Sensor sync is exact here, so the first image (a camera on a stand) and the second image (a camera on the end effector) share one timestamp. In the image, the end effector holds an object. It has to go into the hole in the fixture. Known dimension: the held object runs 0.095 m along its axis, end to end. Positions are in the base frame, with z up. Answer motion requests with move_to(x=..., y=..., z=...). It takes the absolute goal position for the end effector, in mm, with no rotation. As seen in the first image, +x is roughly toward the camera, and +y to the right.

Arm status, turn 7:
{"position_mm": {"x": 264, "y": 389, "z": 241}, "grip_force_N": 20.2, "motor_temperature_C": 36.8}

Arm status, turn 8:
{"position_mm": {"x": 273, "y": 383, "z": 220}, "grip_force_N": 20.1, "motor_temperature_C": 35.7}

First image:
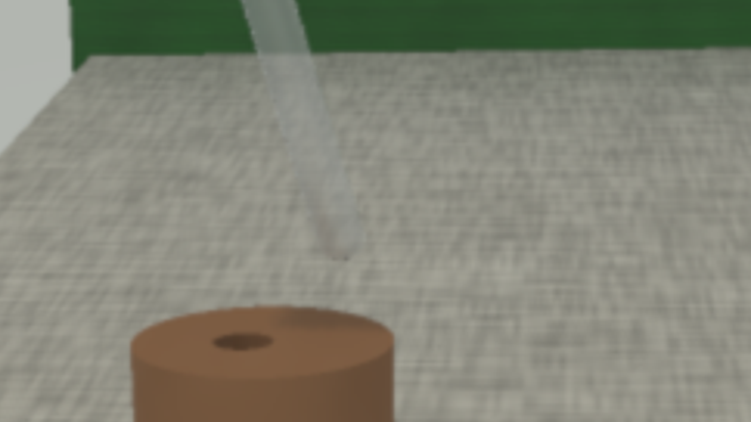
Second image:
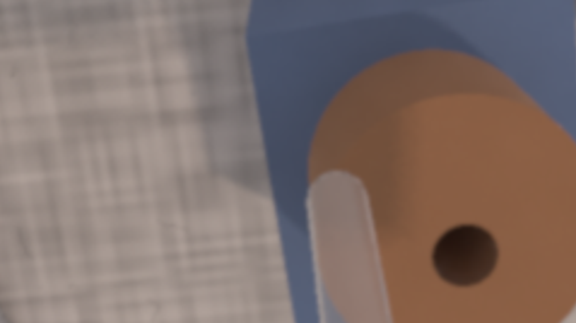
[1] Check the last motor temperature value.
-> 35.7 C
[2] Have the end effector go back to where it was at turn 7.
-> move_to(x=264, y=389, z=241)
